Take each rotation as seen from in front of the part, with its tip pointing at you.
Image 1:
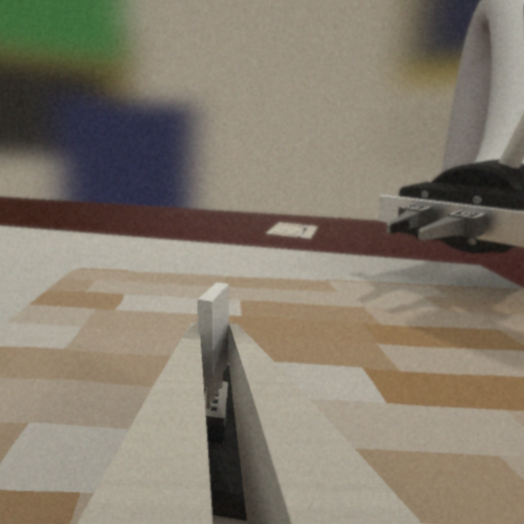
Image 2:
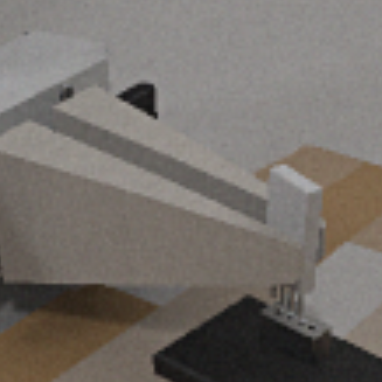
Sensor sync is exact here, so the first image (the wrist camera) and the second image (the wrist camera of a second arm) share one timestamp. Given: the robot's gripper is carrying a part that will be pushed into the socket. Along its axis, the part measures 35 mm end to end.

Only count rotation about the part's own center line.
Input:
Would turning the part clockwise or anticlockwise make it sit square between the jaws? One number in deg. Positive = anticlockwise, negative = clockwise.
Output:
-25

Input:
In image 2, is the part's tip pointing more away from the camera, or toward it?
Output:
away
